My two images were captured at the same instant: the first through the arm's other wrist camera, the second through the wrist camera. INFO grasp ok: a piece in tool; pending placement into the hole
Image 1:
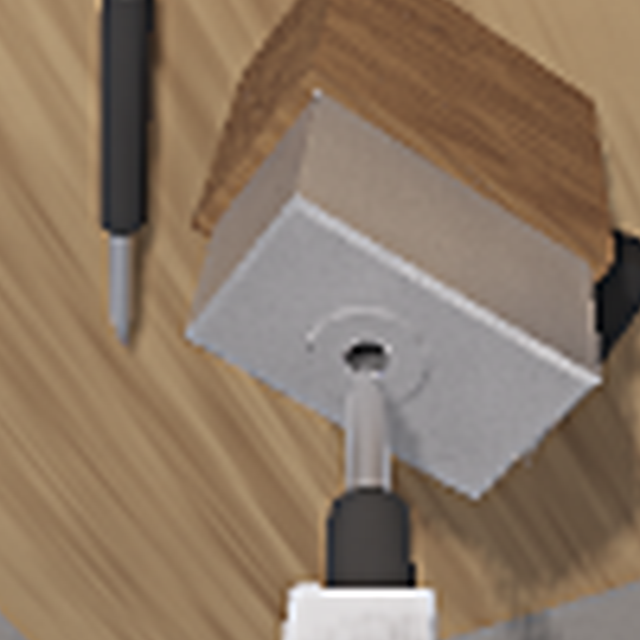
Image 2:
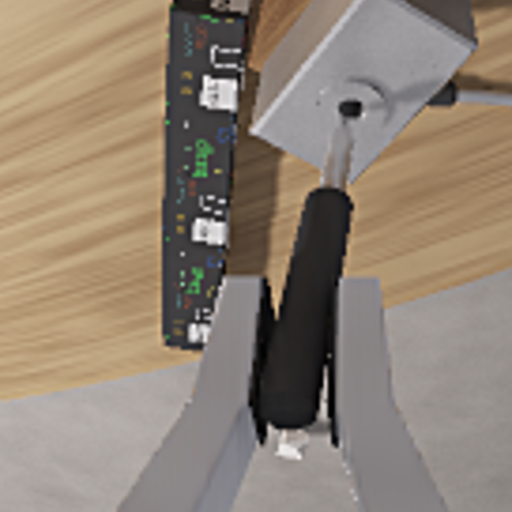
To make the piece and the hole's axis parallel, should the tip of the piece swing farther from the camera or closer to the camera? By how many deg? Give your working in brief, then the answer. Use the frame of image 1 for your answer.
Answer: Tip at [364, 369]
30 mm back along its center line: [369, 516]
If it were straight, that would be at [346, 532]
The difference has a component of 17.1 px closer to the camera
At about 6.14 px/mm, that's 17.1 / 6.14 = 2.8 mm
Its back end leans asin(2.8 / 30) = 5° that way, so its tip points farther from the camera
So: Closer, 5 deg

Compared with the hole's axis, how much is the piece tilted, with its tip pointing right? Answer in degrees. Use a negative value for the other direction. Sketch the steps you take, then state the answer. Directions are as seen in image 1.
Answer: Tip at [364, 369]
30 mm back along its center line: [369, 516]
If it were straight, that would be at [346, 532]
The difference has a component of 21.3 px right
At about 8.84 px/mm, that's 21.3 / 8.84 = 2.4 mm
Its back end leans asin(2.4 / 30) = 5° that way, so its tip points left
So: -5

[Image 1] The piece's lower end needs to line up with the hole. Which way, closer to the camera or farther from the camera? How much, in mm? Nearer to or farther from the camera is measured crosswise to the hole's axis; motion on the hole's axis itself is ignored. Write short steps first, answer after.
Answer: Image 1: tip at [364, 369], hole at [366, 361]
Image 2: tip at [346, 119], hole at [351, 111]
Let g be the gap along the axis, d the offset away from image 1's camera, and s the offset to the right in image 1
s ≈ -0.1 mm
In image 1 it looks 1.1 mm out along the axis: 0.62 g + 0.78 d = 1.1
In image 2 it looks -1.0 mm across the axis (right is positive): 1.0 d + 0.06 s = -1.0
Solving: g = 3.0 mm, d = -1.0 mm
So: Farther, 1.0 mm
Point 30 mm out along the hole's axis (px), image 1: [348, 520]
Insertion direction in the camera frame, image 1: [-0.01, -0.47, 0.88]
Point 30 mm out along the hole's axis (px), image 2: [348, 204]
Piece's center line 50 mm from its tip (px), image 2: [314, 276]
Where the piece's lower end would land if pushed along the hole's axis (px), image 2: [347, 111]
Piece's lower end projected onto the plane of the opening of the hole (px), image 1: [365, 355]
